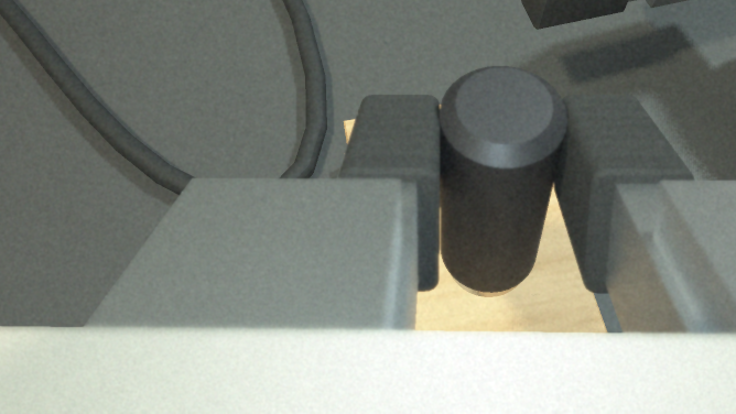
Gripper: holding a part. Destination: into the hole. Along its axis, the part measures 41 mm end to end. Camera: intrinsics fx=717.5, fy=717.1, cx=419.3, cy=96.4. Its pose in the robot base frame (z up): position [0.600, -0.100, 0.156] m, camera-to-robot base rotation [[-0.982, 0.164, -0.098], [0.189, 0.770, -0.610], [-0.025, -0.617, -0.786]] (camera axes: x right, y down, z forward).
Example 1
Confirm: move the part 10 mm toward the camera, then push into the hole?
Not yet. That move goes the wrong way. Shift the part 10 mm away from the camera. Then guide it straight in.
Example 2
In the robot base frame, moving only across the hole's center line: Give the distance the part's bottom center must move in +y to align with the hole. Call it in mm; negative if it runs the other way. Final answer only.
-9
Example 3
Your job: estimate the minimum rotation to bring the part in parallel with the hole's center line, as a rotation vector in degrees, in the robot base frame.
[0, 0, 0]
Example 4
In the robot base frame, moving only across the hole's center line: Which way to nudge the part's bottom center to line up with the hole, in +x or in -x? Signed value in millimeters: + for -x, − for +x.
3
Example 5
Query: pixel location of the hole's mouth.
(486,258)
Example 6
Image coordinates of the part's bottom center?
(487,252)
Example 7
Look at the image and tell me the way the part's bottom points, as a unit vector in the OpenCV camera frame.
[0.02, 0.62, 0.79]
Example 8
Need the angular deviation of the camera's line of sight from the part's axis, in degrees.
26 deg
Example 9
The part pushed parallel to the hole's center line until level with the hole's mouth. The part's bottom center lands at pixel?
(481,304)
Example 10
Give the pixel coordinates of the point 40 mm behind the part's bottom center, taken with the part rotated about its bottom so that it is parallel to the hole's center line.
(503,109)
